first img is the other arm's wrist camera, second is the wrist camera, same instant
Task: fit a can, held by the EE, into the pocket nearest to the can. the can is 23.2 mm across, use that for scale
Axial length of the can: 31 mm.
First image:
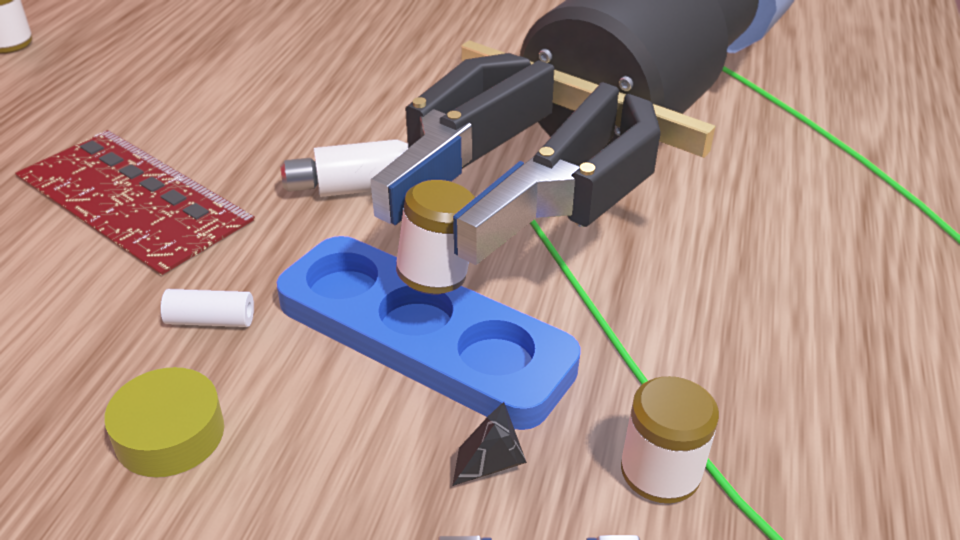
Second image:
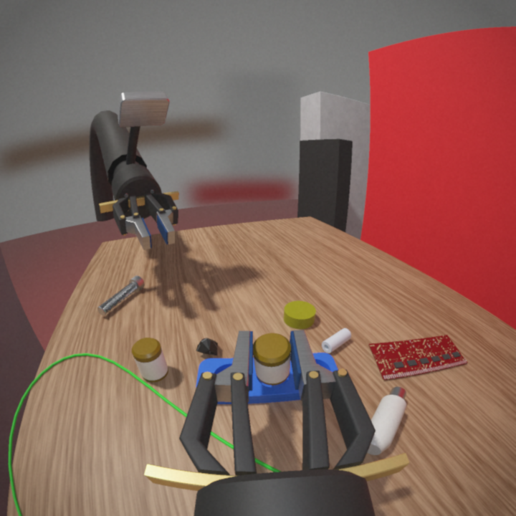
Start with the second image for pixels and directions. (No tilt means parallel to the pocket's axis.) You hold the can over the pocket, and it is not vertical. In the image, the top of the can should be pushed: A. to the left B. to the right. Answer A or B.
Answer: B

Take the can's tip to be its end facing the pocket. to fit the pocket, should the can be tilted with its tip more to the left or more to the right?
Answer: left

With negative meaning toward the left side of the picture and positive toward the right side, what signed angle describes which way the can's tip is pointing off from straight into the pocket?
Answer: +3°

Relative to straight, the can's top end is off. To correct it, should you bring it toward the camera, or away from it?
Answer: away

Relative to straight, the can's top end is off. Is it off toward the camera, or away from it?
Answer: toward

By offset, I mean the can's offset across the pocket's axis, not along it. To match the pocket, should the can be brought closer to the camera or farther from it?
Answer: Farther

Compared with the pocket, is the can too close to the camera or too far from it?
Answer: Too close

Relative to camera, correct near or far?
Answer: Far
